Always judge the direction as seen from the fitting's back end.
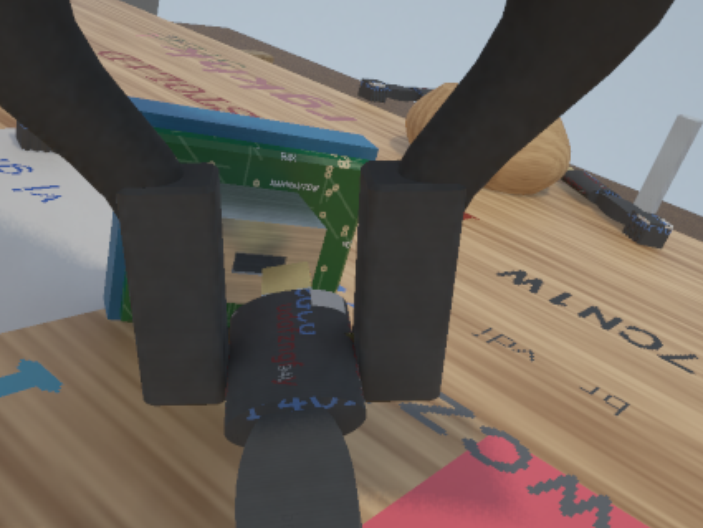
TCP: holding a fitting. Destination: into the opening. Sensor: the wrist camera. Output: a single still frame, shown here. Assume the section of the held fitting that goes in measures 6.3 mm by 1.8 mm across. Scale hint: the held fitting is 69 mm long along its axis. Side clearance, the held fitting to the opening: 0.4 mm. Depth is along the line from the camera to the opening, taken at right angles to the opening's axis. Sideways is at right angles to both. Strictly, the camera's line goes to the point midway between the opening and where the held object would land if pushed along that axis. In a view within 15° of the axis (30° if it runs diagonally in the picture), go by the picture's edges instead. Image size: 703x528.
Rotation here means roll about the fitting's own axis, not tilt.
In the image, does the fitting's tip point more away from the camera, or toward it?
Away
